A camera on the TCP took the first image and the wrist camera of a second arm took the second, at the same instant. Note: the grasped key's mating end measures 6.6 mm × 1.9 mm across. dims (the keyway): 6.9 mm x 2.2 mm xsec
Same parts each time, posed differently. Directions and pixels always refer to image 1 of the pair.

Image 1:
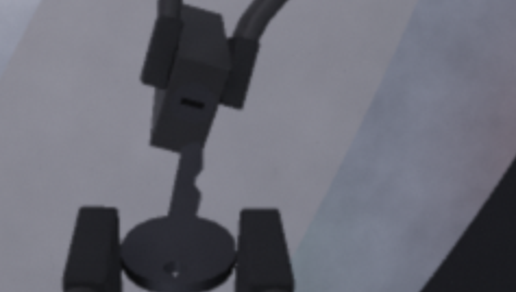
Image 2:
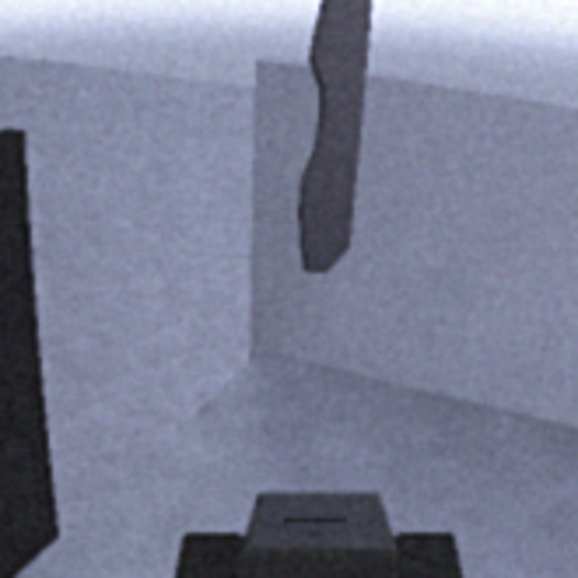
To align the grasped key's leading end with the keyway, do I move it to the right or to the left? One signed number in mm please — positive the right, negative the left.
-0.5

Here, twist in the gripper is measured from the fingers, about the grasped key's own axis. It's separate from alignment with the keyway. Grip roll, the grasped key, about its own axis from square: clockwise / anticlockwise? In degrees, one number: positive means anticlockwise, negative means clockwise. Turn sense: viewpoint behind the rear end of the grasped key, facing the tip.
1

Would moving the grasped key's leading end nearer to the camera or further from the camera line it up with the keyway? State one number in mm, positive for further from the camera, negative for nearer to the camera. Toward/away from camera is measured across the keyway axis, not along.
1.4

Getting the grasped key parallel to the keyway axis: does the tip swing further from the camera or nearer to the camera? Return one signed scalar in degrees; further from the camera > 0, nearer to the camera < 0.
-2

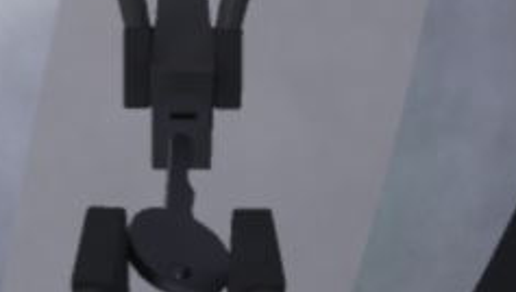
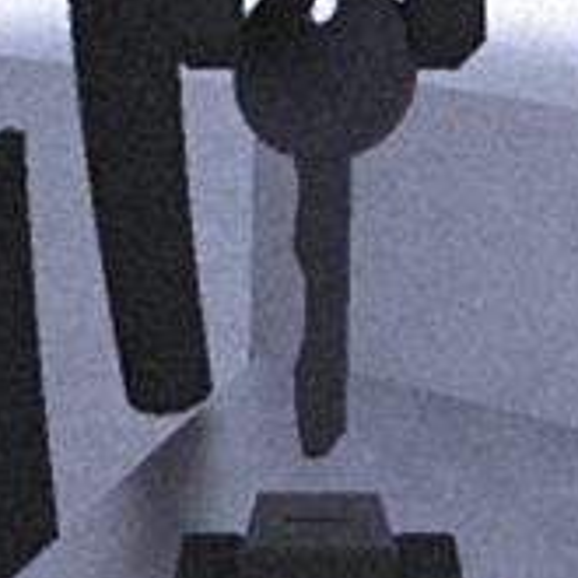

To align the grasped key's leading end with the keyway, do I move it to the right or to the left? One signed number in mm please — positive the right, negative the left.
-0.1

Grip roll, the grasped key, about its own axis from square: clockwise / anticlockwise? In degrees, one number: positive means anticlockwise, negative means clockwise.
-26

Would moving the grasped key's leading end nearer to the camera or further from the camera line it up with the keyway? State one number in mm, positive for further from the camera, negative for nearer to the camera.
-1.9

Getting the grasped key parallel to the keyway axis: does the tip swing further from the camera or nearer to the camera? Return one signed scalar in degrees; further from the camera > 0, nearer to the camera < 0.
-3
